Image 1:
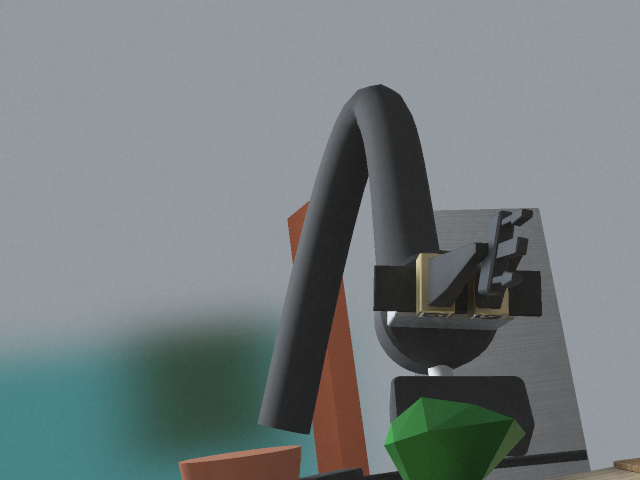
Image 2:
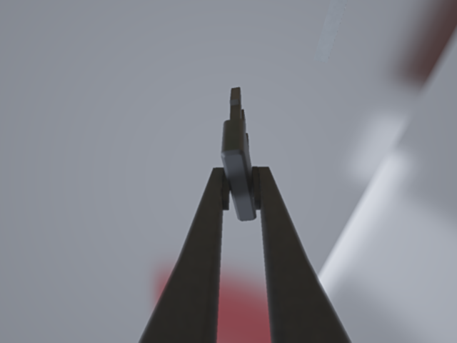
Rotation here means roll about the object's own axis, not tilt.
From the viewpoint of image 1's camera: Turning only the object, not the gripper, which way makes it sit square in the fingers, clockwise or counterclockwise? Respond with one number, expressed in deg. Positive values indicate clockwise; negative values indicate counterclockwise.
-8.2

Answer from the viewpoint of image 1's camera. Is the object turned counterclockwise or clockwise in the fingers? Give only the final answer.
clockwise

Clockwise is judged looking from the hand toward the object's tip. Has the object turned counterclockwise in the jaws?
yes

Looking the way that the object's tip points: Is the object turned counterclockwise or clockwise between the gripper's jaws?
counterclockwise
